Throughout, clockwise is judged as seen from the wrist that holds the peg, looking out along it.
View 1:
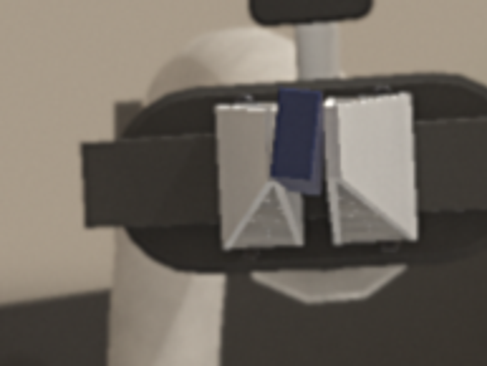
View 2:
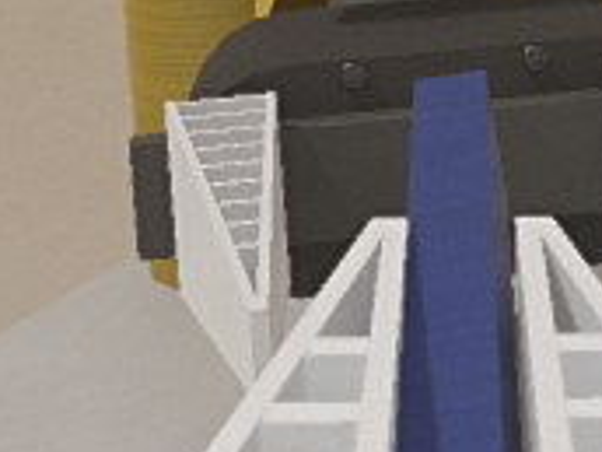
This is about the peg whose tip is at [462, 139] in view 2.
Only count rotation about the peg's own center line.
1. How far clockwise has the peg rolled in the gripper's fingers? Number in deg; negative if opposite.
-9
